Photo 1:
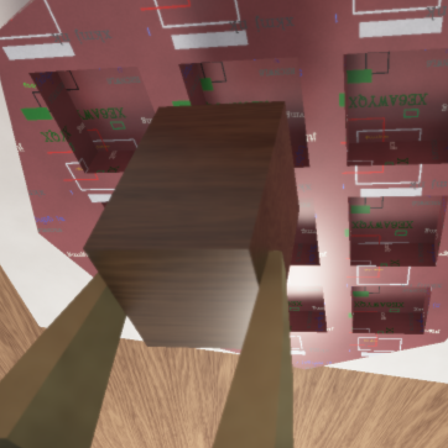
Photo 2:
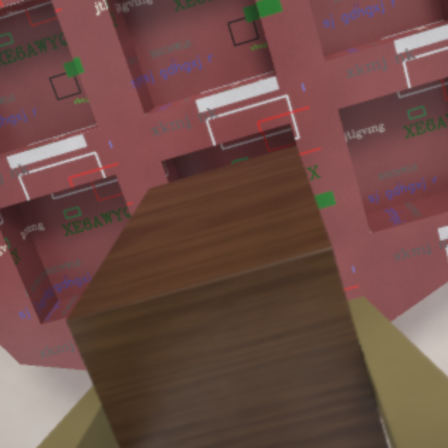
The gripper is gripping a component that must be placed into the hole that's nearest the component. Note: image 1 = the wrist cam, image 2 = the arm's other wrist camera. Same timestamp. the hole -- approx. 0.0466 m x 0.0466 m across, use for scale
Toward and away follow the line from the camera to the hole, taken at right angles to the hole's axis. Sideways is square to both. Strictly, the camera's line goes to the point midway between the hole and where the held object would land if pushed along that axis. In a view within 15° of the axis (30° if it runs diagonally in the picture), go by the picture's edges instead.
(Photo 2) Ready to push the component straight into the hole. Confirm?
Yes. It's lined up and straight, so push it straight in.
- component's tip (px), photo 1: (235, 161)
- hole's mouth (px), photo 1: (249, 119)
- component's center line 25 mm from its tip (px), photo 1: (222, 203)
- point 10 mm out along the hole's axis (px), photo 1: (245, 133)
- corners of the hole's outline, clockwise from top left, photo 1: (178, 63), (298, 56), (309, 167), (210, 170)
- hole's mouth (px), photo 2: (244, 204)
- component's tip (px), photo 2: (244, 236)
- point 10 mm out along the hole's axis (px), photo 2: (244, 213)
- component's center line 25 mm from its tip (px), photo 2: (243, 274)
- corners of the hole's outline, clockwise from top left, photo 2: (161, 161), (290, 123), (325, 245), (202, 280)
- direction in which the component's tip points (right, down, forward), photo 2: [0.00, -0.24, 0.97]
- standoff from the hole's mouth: 29.6 mm
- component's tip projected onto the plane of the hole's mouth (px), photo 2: (246, 204)
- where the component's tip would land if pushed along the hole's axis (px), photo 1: (248, 119)
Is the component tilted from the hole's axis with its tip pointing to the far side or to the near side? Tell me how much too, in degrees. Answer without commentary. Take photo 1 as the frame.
0°
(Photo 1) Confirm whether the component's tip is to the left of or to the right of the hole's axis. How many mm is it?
0.4 mm left
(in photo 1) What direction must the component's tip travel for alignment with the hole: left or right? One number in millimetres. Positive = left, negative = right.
-0.4
